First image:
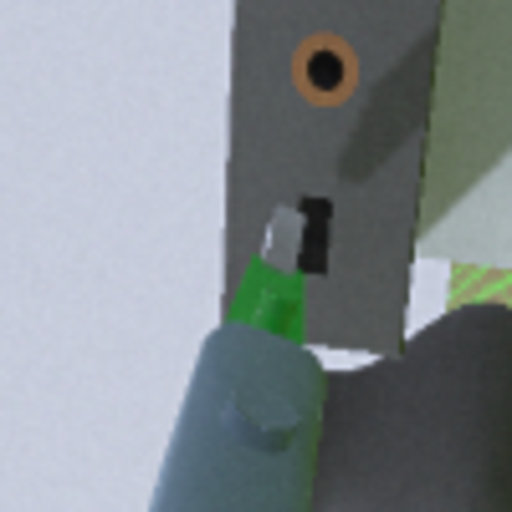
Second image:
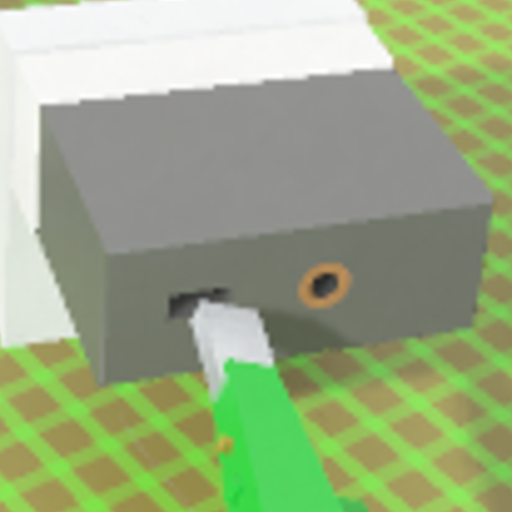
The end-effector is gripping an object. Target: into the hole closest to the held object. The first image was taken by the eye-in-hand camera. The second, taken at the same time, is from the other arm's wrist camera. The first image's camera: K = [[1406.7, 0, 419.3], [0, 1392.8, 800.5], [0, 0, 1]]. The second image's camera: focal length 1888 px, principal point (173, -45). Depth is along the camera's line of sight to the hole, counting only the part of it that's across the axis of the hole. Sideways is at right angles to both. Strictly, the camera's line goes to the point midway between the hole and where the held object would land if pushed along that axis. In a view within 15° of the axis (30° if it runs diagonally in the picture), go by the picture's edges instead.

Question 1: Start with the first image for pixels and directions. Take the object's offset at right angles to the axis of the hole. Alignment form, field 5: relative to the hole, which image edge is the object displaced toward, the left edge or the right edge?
Left edge
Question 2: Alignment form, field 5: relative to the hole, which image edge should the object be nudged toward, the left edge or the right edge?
Right edge
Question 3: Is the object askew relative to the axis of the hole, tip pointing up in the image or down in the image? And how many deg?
Up, 8 deg
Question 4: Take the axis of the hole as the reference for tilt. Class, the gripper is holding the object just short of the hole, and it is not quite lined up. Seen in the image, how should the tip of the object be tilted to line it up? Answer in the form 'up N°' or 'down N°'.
down 8°
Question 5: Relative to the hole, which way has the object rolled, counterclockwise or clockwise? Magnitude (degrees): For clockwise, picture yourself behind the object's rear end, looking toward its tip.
Clockwise, 16 deg
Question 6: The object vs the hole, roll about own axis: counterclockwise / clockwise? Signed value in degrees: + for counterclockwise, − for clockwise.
-16
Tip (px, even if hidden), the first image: (280, 241)
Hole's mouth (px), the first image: (313, 236)
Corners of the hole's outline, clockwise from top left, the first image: (298, 195), (332, 199), (326, 275), (293, 271)
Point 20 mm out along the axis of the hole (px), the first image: (301, 286)
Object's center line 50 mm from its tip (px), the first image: (230, 474)
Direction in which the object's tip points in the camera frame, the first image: [0.02, -0.70, 0.71]
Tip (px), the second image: (224, 314)
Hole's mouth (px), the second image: (199, 303)
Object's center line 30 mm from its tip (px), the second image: (271, 478)
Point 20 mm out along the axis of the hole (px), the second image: (249, 401)
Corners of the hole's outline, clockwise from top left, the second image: (169, 296), (232, 287), (229, 310), (167, 320)
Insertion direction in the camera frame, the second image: [-0.29, -0.45, 0.84]
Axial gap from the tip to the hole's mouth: 7.0 mm
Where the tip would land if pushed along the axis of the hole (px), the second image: (207, 282)
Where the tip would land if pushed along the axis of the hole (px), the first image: (285, 225)
